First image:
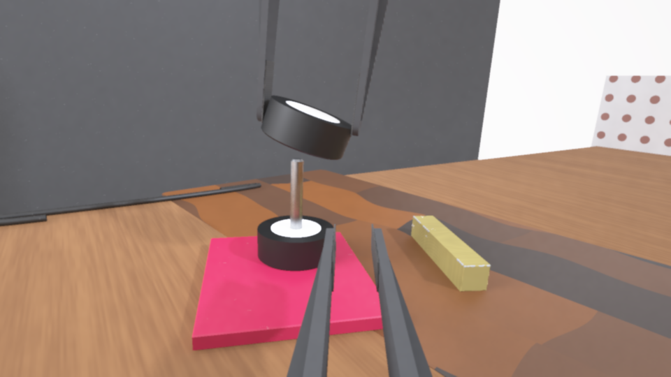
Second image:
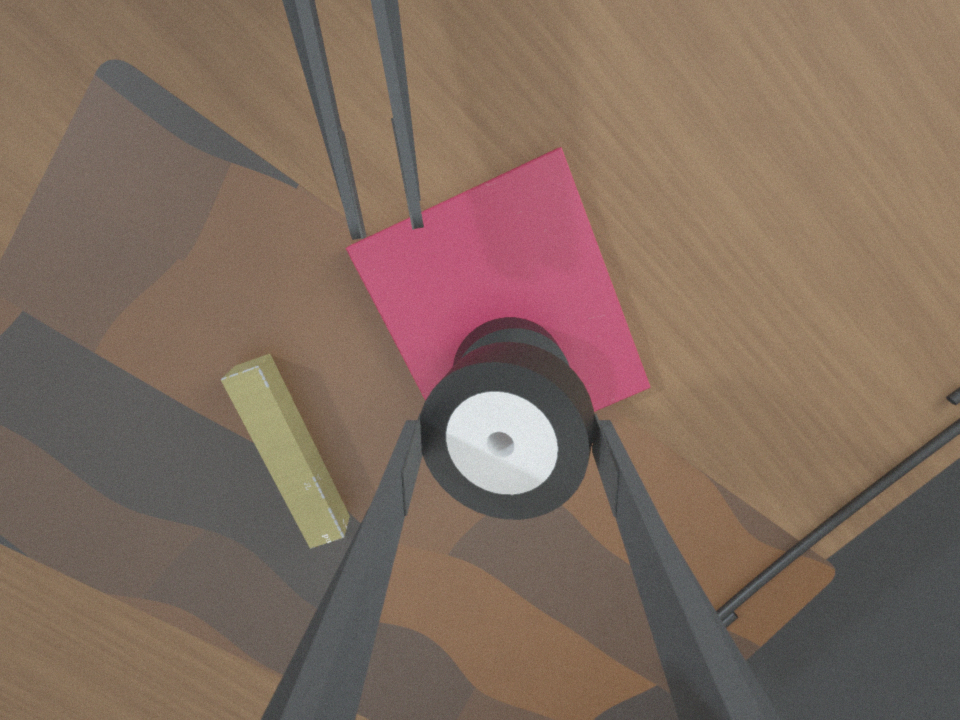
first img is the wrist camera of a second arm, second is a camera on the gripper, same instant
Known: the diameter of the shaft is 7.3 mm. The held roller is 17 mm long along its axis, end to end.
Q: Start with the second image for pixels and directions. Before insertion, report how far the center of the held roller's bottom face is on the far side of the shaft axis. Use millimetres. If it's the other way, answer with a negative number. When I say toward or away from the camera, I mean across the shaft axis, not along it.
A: -12.5
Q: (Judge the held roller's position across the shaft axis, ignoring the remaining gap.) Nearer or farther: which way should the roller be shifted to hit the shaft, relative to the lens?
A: Farther
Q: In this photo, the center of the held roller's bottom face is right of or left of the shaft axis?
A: left
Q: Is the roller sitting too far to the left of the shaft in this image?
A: Yes
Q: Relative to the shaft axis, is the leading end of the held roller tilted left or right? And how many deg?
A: right, 18°
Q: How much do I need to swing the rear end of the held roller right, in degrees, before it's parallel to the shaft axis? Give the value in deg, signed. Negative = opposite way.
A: +18
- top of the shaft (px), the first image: [297, 158]
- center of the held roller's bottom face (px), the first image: [302, 142]
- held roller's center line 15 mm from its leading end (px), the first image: [311, 116]
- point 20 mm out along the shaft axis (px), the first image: [297, 123]
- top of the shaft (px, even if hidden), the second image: [528, 434]
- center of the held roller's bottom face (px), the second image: [514, 416]
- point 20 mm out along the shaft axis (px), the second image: [537, 466]
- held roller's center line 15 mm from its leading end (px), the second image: [502, 440]
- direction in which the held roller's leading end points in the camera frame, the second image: [0.27, -0.33, 0.91]
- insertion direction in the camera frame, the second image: [-0.06, -0.32, 0.95]
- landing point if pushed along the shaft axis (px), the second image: [510, 401]
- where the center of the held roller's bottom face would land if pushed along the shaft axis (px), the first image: [301, 163]
